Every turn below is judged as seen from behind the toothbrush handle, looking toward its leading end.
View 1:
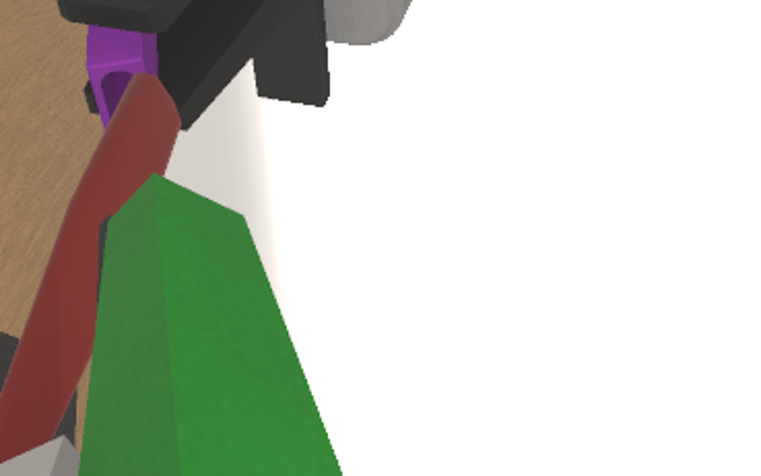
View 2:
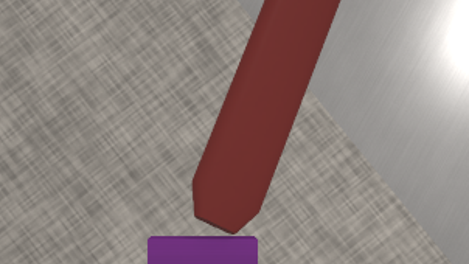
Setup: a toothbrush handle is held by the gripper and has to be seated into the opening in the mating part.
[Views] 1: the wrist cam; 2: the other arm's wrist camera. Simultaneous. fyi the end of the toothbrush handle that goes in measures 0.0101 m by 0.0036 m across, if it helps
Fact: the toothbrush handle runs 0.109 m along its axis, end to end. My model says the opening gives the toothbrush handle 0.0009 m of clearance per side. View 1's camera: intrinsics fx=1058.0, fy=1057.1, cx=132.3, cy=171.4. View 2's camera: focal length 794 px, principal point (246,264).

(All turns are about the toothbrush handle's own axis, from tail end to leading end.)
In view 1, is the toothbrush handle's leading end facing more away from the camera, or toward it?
Away
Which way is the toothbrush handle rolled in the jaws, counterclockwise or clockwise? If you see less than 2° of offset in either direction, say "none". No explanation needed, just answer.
Clockwise
